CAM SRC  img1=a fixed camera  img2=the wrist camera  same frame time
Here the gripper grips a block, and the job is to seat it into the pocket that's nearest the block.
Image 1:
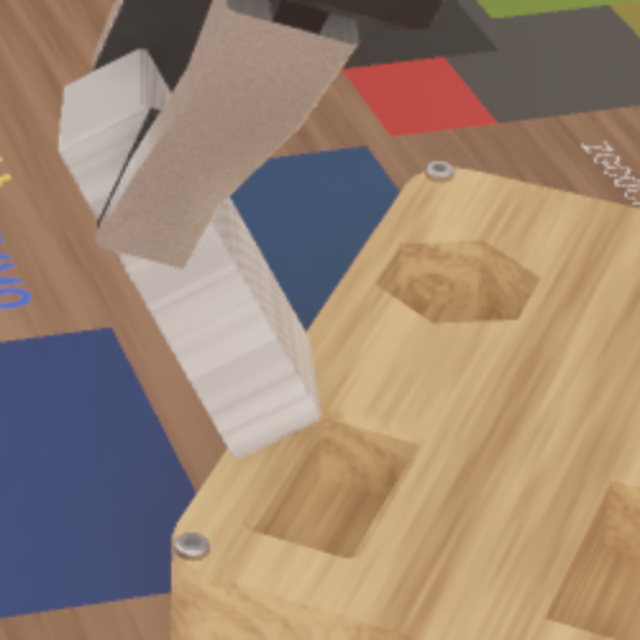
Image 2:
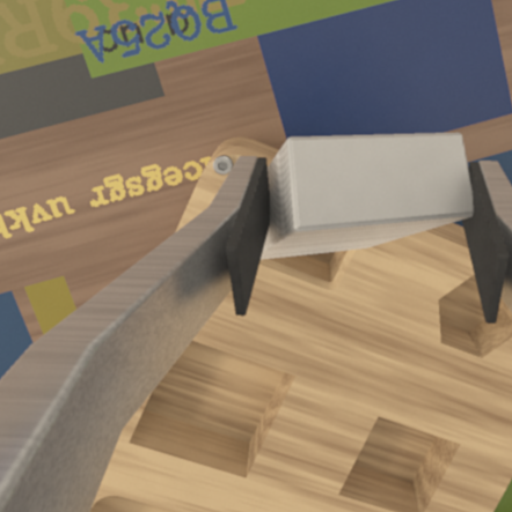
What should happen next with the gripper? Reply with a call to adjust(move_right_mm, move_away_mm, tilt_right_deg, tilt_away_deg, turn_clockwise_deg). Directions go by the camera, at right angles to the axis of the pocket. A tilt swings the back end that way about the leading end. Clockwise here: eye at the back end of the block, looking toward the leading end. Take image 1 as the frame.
adjust(12.9, -3.6, 31, -10, 26)
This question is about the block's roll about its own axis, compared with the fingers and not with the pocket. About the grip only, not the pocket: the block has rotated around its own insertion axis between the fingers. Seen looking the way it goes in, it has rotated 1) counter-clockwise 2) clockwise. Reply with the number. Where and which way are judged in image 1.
1
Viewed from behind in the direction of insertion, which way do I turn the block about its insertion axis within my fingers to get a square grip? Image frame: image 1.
Clockwise
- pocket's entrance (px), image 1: (337, 479)
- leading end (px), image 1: (274, 400)
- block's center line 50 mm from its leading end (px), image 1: (151, 184)
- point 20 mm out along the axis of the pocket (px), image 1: (343, 394)
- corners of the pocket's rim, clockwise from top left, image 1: (324, 410), (418, 435), (350, 552), (252, 524)
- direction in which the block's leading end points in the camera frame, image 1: [0.49, 0.85, 0.17]
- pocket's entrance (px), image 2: (291, 242)
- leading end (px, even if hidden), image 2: (306, 225)
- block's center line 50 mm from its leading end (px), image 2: (355, 195)
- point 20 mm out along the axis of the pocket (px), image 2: (291, 269)
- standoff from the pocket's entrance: 15 mm
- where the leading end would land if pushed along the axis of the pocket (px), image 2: (305, 208)
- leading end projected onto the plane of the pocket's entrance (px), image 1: (271, 462)
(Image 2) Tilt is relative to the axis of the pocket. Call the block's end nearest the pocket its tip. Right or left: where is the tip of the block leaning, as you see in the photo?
left
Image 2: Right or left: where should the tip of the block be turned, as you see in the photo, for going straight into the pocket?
right
